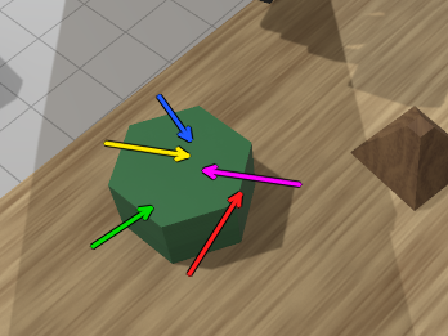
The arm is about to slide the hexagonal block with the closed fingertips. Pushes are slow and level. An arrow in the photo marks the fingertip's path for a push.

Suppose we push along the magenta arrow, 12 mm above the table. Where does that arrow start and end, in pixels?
From [299, 184] to [204, 170]

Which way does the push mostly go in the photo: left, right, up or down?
left

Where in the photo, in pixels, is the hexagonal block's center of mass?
[185, 184]

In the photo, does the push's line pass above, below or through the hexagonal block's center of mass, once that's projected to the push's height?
Above it

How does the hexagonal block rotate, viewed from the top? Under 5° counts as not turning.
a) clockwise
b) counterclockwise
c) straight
b
